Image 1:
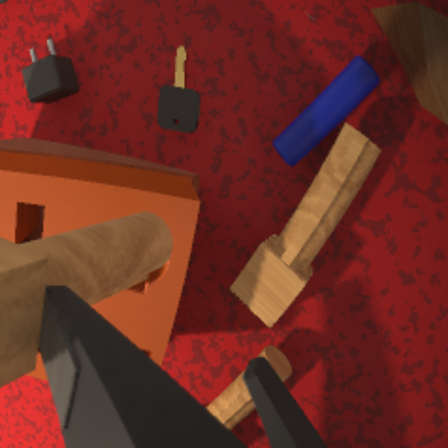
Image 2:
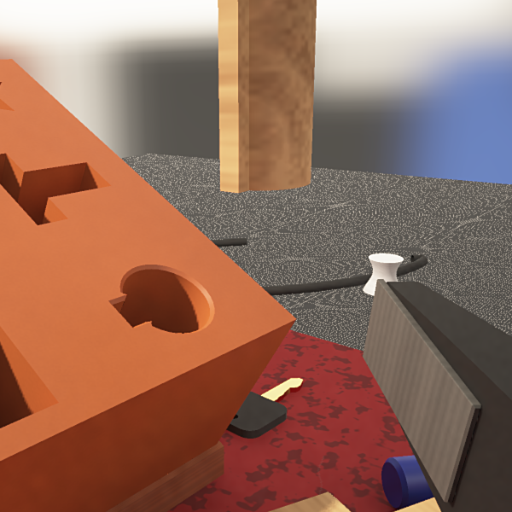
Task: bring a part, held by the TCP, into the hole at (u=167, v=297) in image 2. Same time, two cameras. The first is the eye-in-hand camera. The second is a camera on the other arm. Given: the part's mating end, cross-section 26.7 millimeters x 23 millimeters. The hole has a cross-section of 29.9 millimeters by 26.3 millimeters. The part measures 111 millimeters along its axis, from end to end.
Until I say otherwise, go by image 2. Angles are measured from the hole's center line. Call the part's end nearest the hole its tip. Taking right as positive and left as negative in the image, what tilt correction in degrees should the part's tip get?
-25°

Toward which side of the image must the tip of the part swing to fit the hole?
Left

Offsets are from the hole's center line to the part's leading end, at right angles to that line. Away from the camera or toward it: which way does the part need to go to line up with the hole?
toward

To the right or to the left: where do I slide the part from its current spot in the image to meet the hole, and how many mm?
To the left, 11 mm

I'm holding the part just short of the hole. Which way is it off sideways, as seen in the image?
Right.

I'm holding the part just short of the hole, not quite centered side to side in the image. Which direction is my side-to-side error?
Rightward.

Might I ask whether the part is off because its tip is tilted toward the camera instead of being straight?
Yes
